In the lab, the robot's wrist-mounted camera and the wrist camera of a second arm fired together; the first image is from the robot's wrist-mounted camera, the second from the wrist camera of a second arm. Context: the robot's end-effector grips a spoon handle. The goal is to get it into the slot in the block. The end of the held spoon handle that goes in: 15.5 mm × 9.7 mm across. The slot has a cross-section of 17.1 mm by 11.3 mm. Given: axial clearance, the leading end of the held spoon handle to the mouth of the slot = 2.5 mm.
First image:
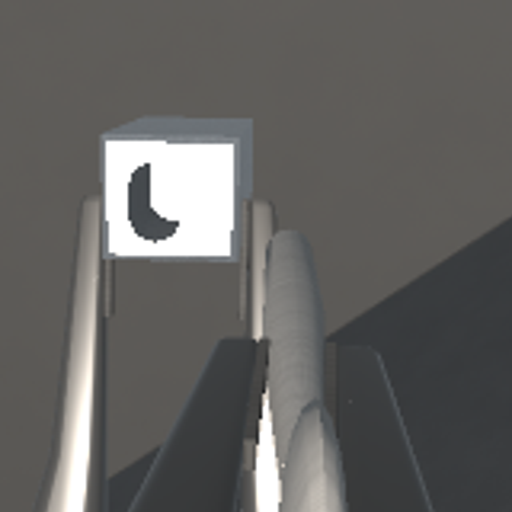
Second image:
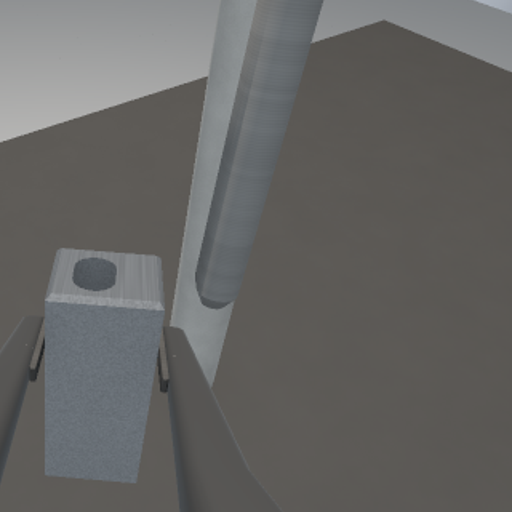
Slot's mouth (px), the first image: (154, 202)
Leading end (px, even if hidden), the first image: (287, 262)
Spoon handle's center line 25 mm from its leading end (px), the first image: (289, 286)
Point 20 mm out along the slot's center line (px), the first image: (140, 216)
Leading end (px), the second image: (212, 298)
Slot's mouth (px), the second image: (94, 273)
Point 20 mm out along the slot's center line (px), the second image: (99, 200)
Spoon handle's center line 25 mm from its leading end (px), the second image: (237, 199)
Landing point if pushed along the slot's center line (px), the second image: (210, 307)
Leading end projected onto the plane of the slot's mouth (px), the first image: (287, 260)
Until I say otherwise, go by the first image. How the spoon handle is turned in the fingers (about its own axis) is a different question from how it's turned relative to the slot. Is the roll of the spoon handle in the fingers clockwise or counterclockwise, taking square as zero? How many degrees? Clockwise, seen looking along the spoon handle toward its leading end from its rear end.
1° counterclockwise
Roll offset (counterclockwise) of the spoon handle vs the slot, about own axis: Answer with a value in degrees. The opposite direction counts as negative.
-2
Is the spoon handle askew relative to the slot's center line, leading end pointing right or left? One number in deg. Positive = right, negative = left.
-1
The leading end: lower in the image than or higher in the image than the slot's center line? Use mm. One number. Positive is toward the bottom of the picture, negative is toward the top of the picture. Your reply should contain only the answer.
12
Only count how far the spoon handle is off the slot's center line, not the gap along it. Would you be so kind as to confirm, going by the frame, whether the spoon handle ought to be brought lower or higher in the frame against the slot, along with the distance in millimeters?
Higher, 12 mm
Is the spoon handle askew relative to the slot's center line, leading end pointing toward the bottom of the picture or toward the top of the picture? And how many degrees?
0°
